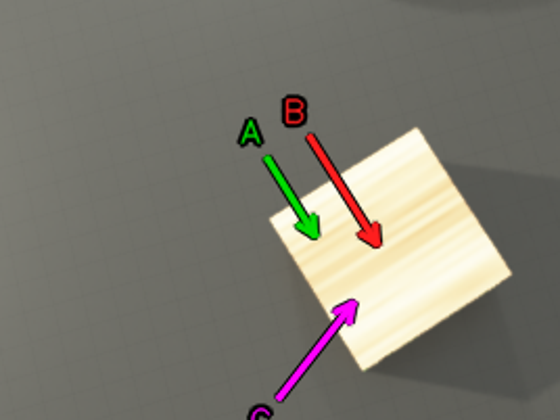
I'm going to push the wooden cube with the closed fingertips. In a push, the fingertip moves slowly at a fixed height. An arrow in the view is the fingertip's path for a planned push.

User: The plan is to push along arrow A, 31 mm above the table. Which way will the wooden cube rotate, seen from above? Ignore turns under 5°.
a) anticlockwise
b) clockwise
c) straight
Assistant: a

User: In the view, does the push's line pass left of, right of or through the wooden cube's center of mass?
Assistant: Left of it

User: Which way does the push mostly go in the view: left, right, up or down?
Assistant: down

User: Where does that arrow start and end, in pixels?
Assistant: From (267, 158) to (314, 235)
